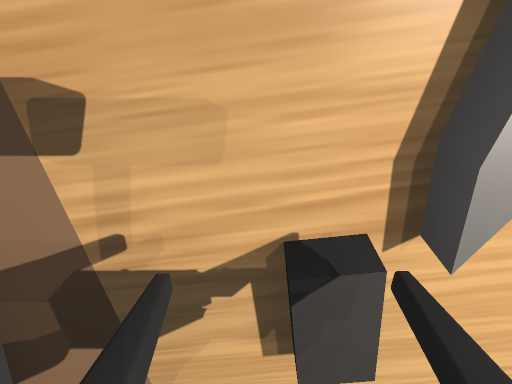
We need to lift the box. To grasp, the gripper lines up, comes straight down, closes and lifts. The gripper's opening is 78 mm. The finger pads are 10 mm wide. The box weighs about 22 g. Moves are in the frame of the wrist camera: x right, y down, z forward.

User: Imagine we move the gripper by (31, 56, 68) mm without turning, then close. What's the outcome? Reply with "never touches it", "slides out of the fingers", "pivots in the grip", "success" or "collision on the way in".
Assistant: success

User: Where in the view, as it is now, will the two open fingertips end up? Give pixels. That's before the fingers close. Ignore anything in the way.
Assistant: (257, 346) and (395, 345)

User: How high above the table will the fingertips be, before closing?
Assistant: 13 mm

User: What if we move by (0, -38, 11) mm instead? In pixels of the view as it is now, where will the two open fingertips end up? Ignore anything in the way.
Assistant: (178, 174) and (380, 173)

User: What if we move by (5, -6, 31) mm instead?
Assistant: (200, 249) and (373, 247)

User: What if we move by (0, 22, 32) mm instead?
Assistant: (189, 310) and (362, 308)
